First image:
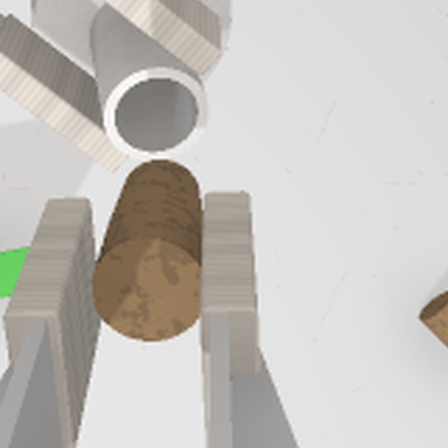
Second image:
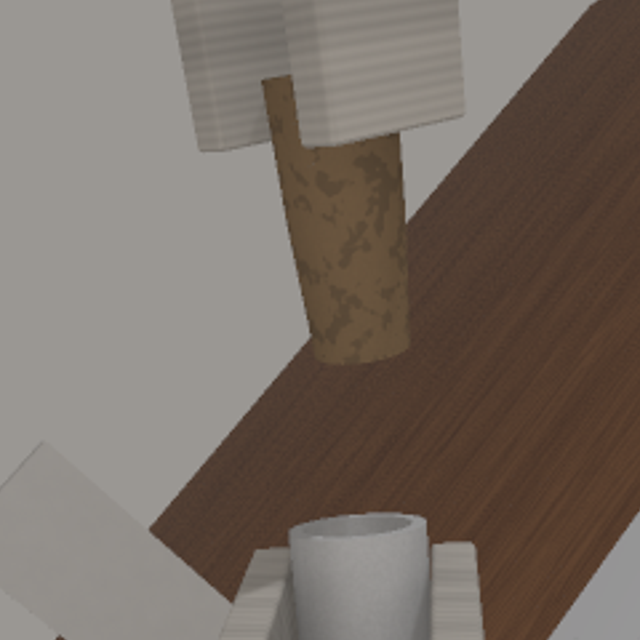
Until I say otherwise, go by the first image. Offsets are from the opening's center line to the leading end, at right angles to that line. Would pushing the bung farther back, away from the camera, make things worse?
Yes
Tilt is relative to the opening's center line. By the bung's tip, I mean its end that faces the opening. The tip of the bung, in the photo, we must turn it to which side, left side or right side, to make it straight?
left
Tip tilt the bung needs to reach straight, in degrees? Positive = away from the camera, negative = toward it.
-13.0°
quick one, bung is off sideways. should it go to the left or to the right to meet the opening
to the right
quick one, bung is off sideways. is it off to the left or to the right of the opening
to the left
